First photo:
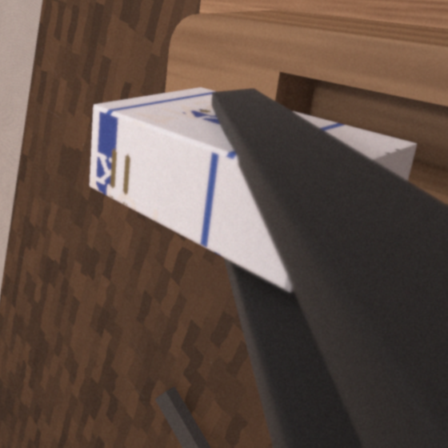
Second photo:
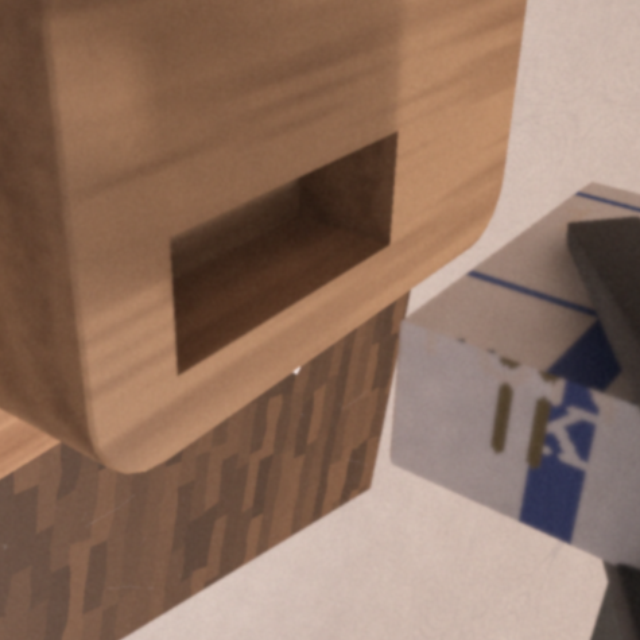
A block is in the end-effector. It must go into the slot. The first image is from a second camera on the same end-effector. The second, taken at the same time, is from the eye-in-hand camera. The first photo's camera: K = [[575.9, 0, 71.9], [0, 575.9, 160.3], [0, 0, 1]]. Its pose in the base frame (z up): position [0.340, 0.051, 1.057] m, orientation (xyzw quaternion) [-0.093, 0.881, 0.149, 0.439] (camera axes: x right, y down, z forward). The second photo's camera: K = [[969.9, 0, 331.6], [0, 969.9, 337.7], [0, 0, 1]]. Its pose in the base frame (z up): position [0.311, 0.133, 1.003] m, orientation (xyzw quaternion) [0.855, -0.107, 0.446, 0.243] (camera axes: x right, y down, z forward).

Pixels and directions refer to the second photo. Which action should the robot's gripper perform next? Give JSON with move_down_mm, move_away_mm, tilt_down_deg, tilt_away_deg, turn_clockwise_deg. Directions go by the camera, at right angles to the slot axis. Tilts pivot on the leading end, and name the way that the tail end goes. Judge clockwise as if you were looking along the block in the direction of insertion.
{"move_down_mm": 0.4, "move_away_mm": -0.1, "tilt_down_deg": 0, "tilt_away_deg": 0, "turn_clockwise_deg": 0}
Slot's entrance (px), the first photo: [363, 129]
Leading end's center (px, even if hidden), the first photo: [286, 152]
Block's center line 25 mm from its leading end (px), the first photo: [191, 180]
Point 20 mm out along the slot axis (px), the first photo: [307, 146]
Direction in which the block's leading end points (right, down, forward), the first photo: [0.80, -0.18, 0.57]
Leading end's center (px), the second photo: [497, 306]
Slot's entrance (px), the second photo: [298, 241]
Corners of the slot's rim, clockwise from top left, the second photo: [169, 237], [398, 130], [390, 245], [177, 376]
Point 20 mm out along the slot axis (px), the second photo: [446, 292]
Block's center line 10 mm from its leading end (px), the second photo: [587, 336]
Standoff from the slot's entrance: 26.0 mm
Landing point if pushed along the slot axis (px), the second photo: [299, 239]
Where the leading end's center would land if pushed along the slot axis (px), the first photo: [361, 130]
